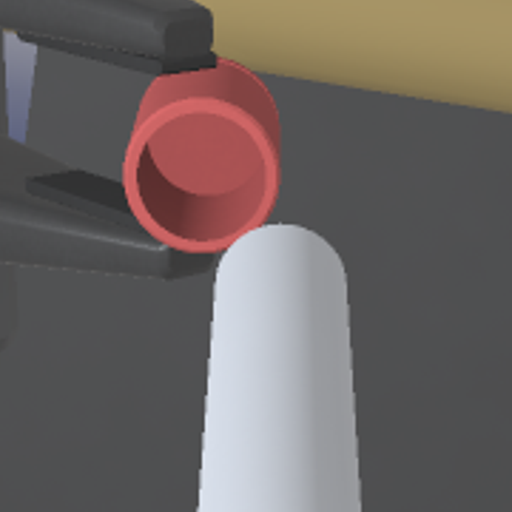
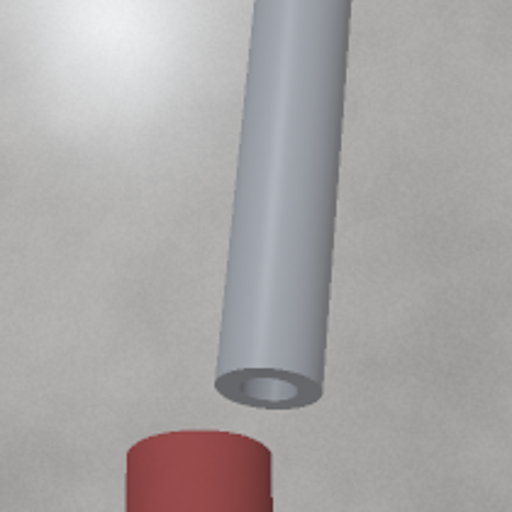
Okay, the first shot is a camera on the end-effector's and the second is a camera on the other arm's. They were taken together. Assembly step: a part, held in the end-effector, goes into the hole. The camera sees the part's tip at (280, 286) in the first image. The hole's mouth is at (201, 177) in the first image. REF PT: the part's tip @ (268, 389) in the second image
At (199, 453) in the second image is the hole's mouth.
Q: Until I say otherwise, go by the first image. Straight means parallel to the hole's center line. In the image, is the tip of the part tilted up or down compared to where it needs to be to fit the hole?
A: up

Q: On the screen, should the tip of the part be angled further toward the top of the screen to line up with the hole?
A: No

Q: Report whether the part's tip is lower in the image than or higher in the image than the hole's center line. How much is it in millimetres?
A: Lower, 8.3 mm

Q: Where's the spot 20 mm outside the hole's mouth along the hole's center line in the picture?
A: (194, 227)

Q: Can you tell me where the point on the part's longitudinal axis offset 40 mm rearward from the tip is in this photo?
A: (279, 466)

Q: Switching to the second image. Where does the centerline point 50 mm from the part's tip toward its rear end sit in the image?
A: (299, 38)

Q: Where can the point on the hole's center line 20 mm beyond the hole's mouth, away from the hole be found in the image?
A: (199, 289)

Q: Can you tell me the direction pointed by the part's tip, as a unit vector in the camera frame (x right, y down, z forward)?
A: [-0.10, 0.95, -0.30]

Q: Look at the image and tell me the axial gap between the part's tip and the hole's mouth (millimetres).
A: 10.8 mm

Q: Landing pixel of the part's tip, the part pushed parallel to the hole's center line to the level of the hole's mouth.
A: (270, 475)

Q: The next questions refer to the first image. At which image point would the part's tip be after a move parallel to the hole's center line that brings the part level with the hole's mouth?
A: (280, 257)
